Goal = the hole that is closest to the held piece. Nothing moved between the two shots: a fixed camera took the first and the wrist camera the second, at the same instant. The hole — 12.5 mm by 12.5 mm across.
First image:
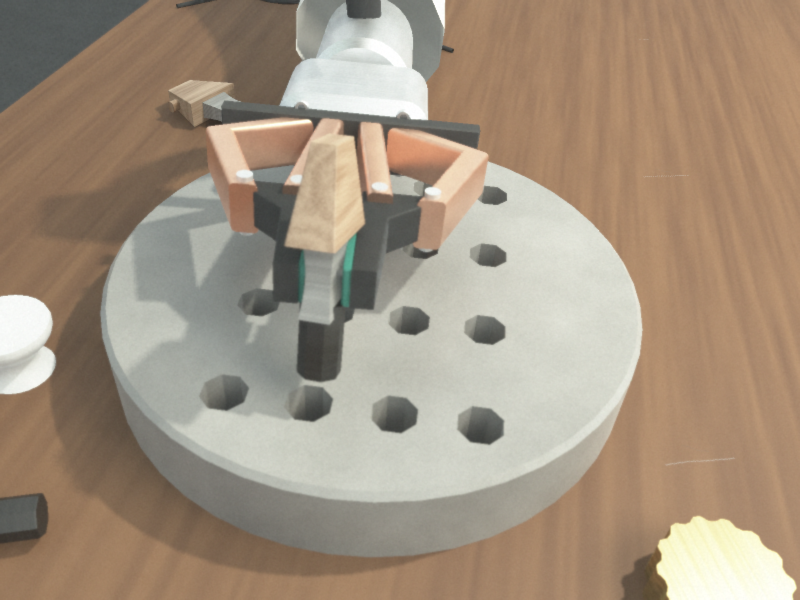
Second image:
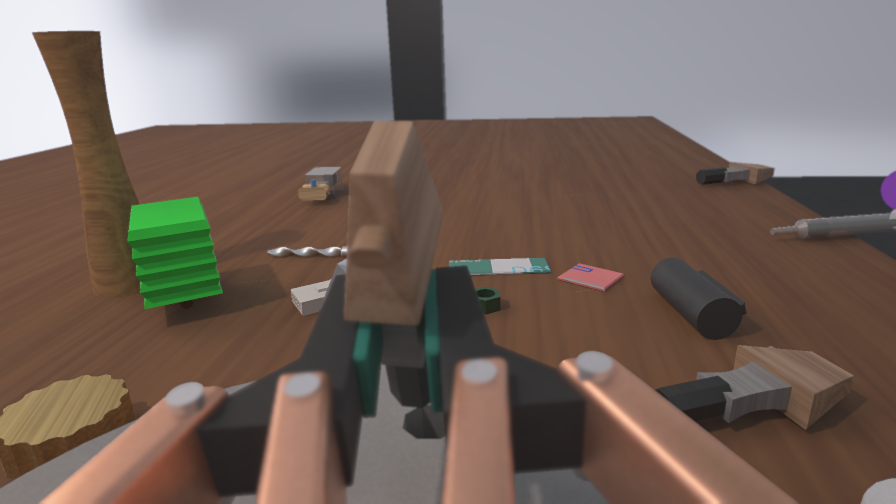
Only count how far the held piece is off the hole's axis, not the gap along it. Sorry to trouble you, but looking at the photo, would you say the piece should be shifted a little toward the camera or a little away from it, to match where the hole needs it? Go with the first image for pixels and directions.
toward
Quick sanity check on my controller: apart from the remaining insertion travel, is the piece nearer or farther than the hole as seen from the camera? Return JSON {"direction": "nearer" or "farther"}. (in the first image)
{"direction": "farther"}
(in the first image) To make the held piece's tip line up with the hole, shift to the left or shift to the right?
left
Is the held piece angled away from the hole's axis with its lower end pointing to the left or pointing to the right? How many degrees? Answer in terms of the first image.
left, 4 degrees
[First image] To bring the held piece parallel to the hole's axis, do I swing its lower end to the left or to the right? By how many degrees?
right, 4 degrees
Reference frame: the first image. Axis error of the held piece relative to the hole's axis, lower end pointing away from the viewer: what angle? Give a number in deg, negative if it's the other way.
-21
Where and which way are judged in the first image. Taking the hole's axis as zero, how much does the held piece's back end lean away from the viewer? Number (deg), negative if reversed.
21
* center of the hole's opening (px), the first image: (308, 403)
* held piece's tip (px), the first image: (318, 372)
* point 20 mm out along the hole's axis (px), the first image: (307, 351)
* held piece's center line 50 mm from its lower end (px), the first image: (330, 186)
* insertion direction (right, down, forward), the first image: [-0.06, 0.75, 0.66]
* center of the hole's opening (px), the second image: (430, 421)
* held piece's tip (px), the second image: (416, 387)
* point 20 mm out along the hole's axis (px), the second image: (426, 345)
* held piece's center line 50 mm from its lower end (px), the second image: (391, 206)
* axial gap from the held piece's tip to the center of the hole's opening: 11 mm
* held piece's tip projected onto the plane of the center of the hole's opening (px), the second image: (419, 426)
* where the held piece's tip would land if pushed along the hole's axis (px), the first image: (319, 398)
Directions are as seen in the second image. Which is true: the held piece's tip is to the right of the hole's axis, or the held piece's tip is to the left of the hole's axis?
left
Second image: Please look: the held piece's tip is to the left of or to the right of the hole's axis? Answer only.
left
